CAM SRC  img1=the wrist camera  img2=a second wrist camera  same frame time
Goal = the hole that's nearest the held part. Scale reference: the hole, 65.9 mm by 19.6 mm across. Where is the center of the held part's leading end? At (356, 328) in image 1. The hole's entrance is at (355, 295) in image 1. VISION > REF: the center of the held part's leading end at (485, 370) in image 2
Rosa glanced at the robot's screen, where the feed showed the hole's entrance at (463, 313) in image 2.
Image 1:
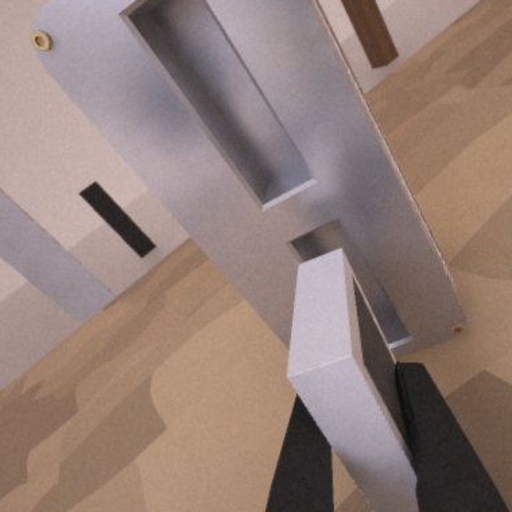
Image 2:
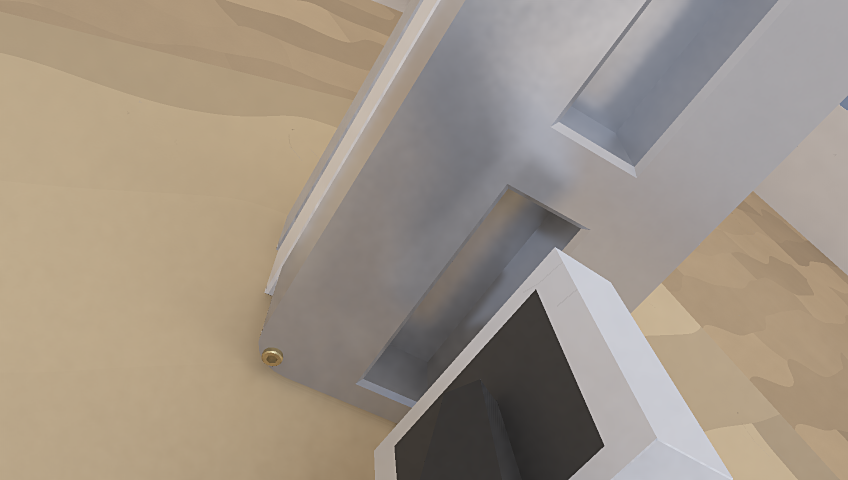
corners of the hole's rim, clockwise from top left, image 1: (290, 244), (338, 221), (411, 338), (369, 354)
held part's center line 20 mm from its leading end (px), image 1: (362, 370)
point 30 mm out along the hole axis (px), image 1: (362, 353)
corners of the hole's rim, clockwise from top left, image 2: (508, 191), (582, 232), (427, 410), (362, 382)
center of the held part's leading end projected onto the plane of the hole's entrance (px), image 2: (478, 301)
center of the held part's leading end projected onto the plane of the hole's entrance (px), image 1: (352, 285)
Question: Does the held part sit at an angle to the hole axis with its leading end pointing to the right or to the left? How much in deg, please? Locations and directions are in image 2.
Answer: left, 6°
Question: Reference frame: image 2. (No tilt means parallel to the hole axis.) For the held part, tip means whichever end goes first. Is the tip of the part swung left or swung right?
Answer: It's swung left.
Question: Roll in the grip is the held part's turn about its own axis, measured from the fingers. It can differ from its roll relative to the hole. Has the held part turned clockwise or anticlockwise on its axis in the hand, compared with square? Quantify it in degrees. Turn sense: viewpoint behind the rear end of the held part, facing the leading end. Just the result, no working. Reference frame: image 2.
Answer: anticlockwise, 24°
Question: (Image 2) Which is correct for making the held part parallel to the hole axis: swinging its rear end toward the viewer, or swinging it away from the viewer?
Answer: away
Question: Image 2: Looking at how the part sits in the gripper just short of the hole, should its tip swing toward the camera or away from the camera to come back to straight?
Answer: Its tip should swing 4° toward the camera.
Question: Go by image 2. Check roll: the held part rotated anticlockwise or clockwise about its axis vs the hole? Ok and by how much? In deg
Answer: clockwise, 5°
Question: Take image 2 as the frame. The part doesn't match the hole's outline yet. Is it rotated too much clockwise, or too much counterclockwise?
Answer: It's rotated too much clockwise.
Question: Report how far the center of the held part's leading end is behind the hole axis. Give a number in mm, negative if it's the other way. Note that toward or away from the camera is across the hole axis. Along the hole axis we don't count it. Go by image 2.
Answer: -3
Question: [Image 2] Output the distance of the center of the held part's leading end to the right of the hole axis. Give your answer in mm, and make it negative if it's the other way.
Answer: 4
